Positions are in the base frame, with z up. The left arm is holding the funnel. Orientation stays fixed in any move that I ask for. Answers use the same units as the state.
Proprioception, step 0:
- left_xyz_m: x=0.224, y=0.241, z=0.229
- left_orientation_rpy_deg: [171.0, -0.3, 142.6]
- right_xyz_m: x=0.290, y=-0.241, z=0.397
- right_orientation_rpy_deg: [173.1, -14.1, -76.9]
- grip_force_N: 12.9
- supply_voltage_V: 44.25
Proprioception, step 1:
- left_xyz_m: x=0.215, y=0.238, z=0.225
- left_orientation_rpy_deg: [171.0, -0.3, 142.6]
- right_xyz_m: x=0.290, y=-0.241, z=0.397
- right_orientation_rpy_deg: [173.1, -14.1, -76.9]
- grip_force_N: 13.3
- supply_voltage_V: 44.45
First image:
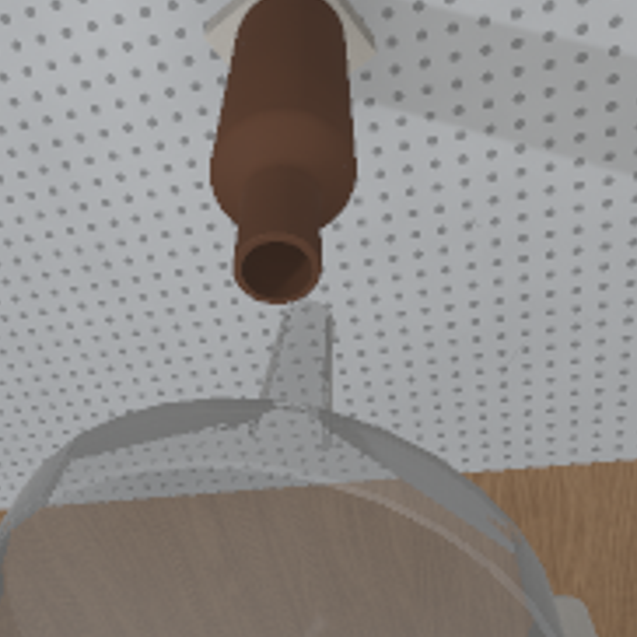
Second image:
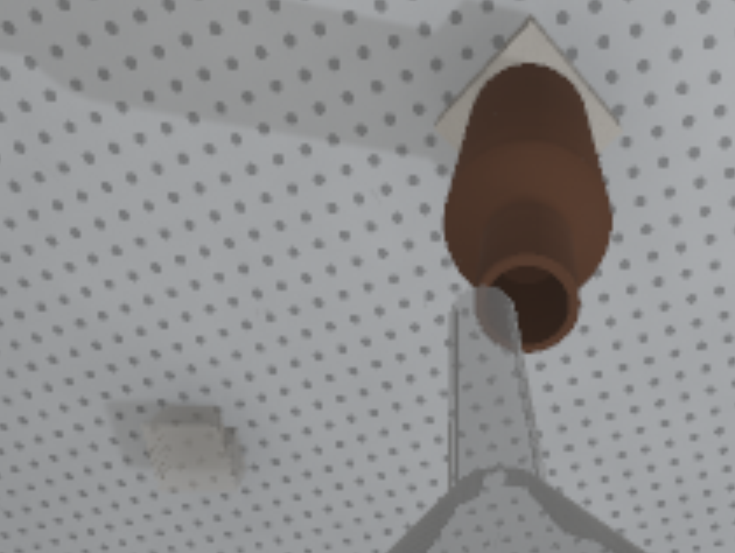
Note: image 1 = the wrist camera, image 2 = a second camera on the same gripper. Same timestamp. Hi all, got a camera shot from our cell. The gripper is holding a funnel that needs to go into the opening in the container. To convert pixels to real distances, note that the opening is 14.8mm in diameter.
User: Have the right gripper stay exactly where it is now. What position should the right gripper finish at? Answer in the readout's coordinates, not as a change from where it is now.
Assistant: x=0.290, y=-0.241, z=0.397
